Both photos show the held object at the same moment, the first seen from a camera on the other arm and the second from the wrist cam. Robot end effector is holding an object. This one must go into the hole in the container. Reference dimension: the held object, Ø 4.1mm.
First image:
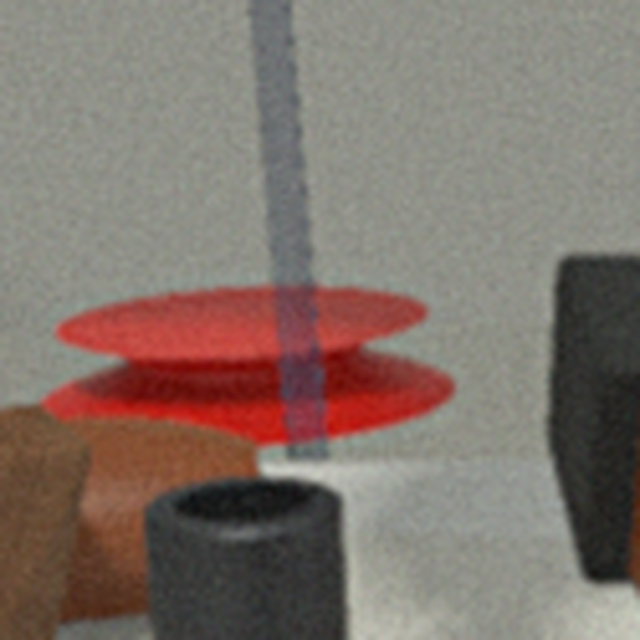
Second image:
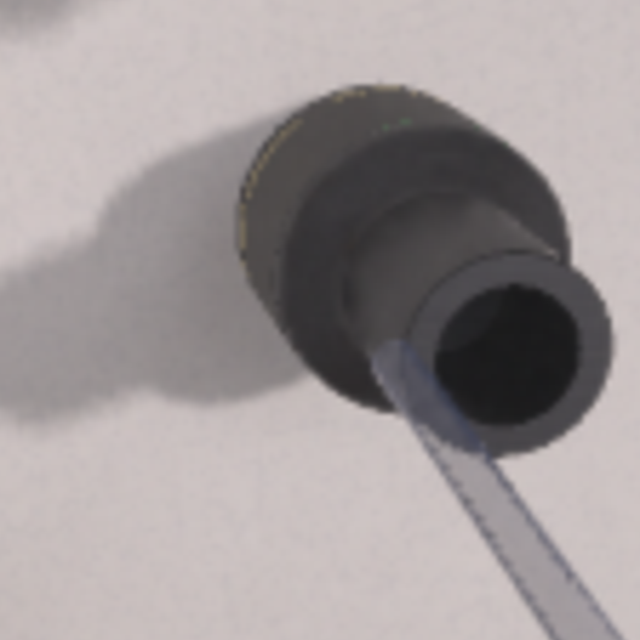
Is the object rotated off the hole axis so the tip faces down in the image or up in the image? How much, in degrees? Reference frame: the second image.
Up, 2°
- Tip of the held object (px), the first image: (308, 458)
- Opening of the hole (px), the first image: (243, 501)
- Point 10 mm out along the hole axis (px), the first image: (237, 402)
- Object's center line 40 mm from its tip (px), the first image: (274, 65)
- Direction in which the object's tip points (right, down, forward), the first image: [0.08, 0.98, 0.15]
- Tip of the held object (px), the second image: (394, 361)
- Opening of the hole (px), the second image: (507, 356)
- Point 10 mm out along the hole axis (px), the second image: (534, 382)
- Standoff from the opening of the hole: 1.7 mm
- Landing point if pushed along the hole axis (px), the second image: (390, 357)
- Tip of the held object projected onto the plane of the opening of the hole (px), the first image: (309, 474)

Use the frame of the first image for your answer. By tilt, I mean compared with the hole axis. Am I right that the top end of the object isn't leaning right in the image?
Yes

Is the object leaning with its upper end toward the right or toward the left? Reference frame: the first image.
Its upper end is leaning toward the left.

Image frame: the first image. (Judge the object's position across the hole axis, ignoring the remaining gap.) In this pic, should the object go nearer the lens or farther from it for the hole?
Nearer

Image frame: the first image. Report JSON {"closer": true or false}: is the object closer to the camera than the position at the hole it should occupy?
{"closer": false}
